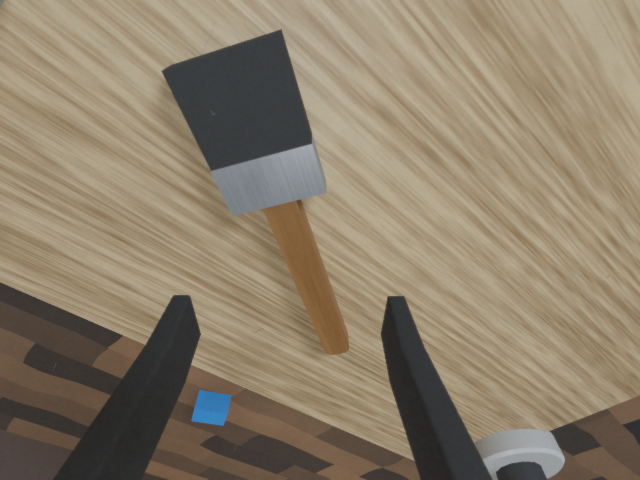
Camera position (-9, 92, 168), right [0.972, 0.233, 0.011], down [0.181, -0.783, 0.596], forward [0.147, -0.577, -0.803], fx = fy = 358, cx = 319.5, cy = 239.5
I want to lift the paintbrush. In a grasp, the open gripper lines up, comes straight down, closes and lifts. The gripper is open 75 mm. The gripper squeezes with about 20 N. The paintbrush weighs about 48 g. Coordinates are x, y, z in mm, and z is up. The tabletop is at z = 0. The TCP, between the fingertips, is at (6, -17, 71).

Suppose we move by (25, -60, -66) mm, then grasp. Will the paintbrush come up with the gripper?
Yes
